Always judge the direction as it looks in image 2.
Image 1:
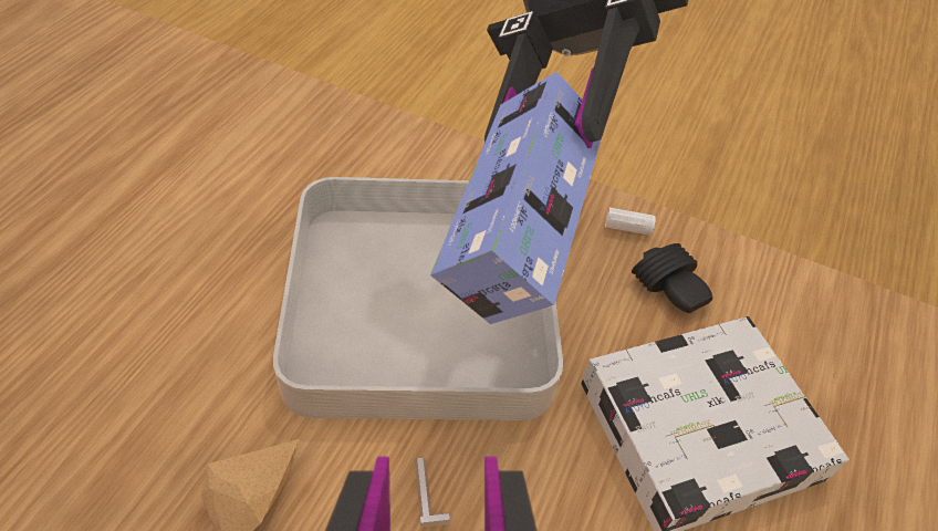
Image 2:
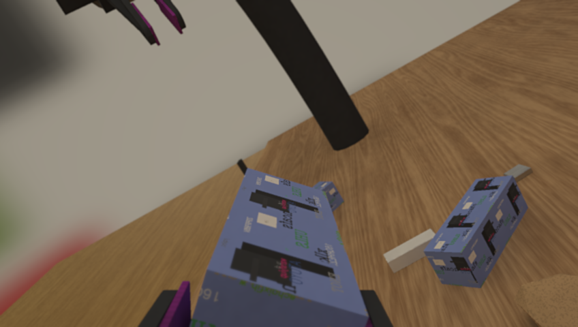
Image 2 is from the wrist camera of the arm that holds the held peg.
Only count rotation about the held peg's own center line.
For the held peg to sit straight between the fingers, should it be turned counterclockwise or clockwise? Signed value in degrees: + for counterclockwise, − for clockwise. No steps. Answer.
+17

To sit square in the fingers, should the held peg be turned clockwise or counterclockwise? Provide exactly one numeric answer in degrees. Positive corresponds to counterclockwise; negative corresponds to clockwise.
+17
